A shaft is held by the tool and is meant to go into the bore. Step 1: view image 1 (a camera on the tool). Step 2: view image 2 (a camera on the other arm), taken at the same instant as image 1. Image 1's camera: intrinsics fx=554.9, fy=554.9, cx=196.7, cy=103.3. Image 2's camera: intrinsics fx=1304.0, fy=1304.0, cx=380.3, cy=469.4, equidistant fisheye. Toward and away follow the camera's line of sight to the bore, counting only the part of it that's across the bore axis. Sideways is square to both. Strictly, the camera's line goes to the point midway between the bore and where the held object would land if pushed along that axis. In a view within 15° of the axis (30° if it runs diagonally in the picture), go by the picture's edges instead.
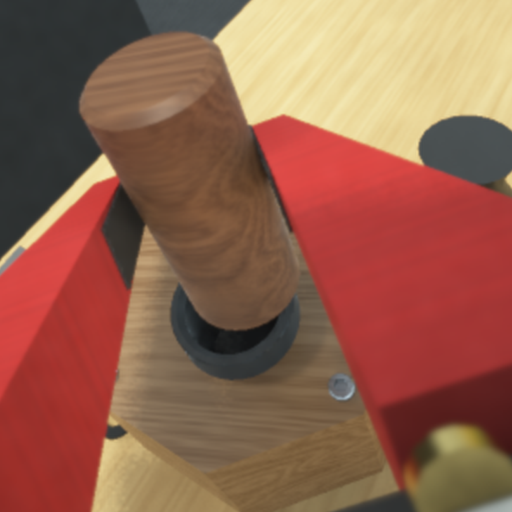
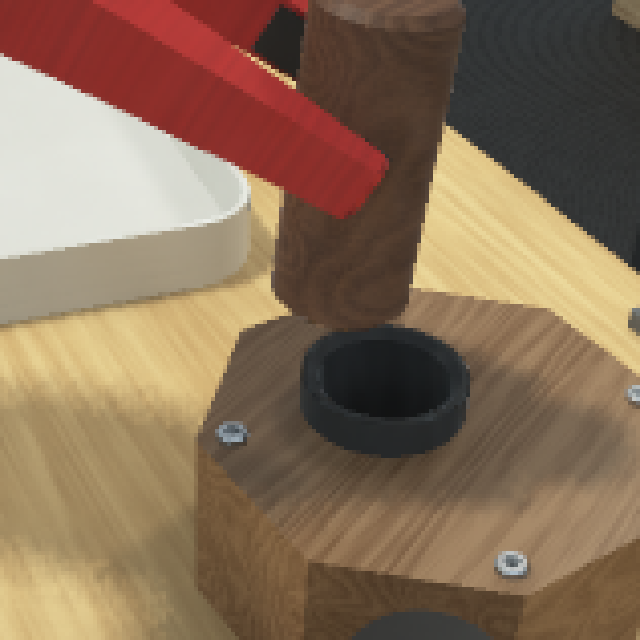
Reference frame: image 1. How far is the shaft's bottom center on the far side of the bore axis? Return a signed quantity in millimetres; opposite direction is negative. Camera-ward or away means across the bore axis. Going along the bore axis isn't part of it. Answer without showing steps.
-11.8
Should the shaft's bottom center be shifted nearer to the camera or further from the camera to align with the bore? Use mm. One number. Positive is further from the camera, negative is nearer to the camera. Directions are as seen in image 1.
11.8
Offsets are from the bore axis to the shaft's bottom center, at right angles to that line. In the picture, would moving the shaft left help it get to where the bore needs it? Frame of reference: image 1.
Yes
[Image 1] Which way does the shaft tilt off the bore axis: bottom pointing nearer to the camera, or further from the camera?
Nearer
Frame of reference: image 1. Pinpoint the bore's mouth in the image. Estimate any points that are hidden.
(230, 301)
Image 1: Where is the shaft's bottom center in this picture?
(245, 281)
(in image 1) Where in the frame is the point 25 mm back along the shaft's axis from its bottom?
(215, 216)
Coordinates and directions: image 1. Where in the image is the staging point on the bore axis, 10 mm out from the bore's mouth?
(220, 283)
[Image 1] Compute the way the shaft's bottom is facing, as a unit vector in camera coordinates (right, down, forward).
[0.32, 0.76, 0.57]
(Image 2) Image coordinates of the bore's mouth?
(386, 371)
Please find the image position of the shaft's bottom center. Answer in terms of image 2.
(339, 296)
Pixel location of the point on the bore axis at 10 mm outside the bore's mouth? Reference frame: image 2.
(390, 333)
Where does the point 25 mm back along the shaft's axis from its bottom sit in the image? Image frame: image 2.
(356, 190)
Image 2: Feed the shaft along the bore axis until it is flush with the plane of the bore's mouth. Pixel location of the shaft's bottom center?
(332, 384)
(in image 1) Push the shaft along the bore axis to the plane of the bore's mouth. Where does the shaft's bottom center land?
(266, 324)
